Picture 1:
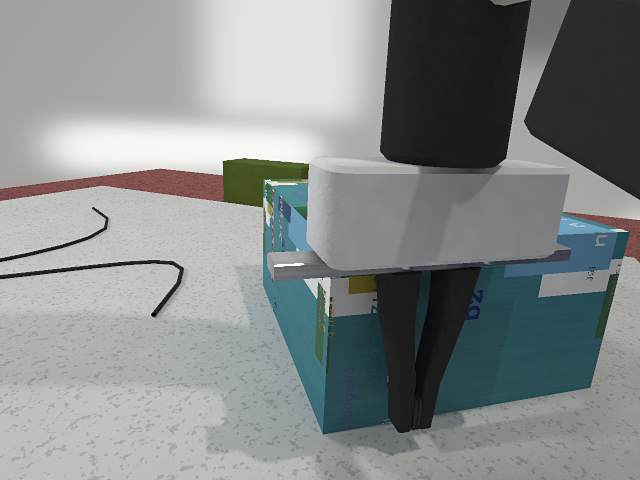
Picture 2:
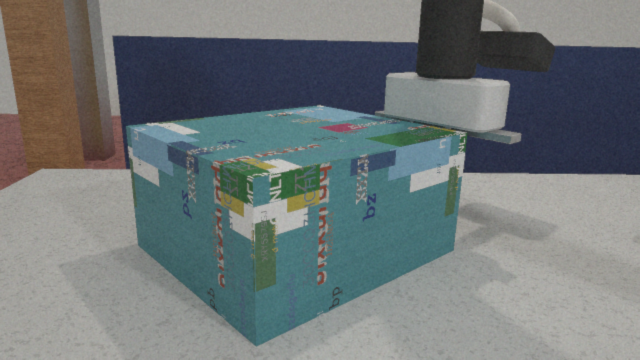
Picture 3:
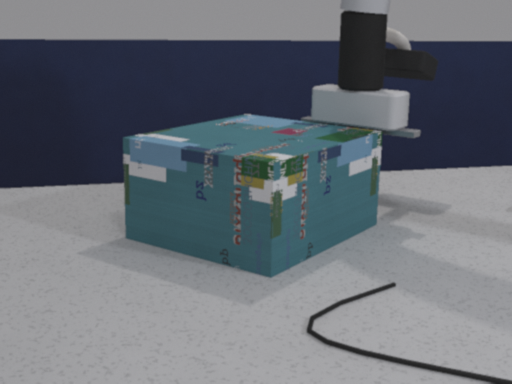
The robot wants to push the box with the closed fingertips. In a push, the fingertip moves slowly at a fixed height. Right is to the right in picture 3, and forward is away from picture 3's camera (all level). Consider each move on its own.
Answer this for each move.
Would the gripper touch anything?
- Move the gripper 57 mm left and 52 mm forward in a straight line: No.
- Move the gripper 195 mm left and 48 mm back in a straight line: Yes.
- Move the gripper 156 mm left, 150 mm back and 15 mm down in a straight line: Yes.
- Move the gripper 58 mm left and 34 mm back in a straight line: Yes.
